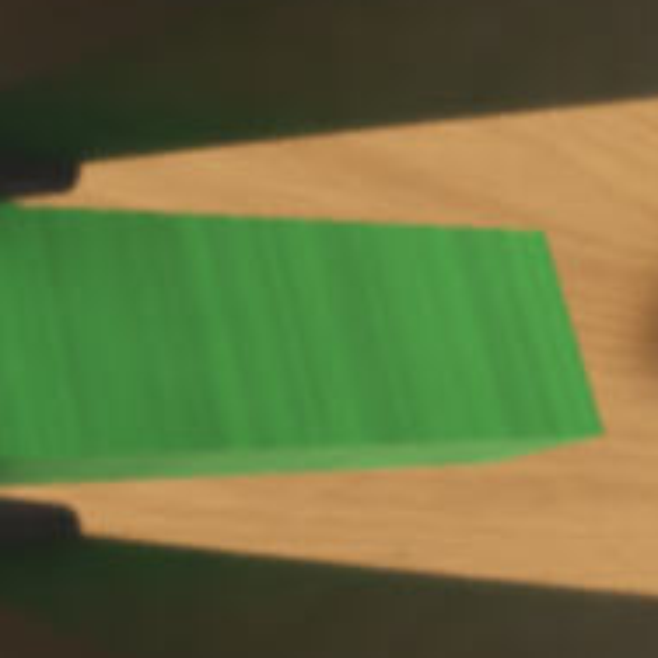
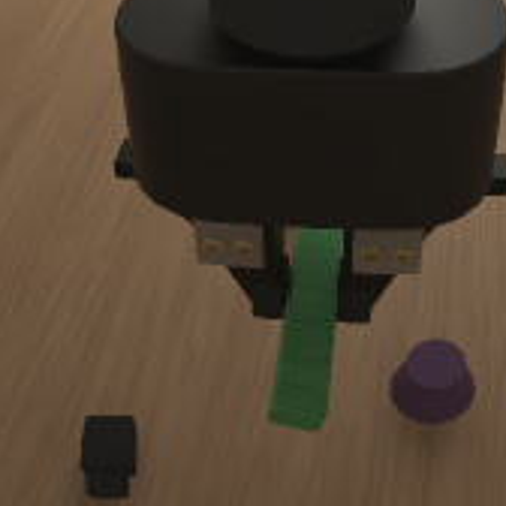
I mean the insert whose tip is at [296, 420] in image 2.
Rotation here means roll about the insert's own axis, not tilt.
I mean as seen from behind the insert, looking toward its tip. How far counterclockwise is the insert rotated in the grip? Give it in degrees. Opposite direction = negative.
17
